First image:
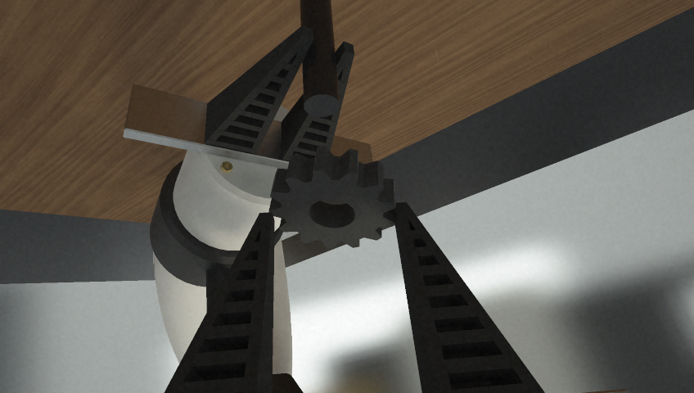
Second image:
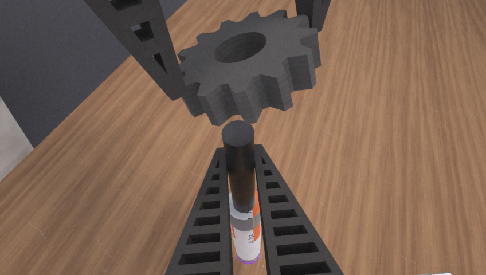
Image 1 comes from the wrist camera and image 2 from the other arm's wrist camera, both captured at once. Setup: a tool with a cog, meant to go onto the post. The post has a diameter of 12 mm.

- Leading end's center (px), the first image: (334, 190)
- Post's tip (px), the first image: (321, 106)
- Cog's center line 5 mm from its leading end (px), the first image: (333, 203)
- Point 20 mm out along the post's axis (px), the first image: (325, 157)
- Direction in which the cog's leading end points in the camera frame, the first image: [0.06, -0.77, 0.64]
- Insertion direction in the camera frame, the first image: [-0.08, -0.90, 0.43]
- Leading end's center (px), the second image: (249, 76)
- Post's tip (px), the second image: (237, 132)
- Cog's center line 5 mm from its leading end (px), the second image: (244, 61)
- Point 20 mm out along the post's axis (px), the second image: (234, 93)
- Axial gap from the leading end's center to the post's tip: 29.2 mm
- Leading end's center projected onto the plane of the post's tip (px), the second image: (251, 139)
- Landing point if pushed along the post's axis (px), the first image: (329, 115)

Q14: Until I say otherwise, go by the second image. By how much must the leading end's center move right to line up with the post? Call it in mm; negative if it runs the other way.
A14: -4.7

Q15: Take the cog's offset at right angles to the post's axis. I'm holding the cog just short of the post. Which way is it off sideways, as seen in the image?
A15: Right.

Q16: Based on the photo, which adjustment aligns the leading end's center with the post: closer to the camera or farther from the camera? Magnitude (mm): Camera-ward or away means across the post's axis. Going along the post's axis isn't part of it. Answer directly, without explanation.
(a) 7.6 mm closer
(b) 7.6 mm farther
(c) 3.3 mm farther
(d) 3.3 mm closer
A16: c

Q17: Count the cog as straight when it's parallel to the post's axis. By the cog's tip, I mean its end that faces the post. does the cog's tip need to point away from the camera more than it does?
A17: yes

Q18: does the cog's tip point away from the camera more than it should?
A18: no

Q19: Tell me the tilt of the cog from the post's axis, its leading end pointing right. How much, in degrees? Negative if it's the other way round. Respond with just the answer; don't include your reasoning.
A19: +14

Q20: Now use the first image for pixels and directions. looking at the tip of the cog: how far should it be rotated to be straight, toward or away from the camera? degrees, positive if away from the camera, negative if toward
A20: -14°

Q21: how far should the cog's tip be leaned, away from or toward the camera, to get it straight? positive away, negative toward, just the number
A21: -14°

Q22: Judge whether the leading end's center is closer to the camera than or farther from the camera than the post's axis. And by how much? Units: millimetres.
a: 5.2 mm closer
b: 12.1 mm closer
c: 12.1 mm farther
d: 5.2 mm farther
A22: d

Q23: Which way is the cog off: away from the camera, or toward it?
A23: away
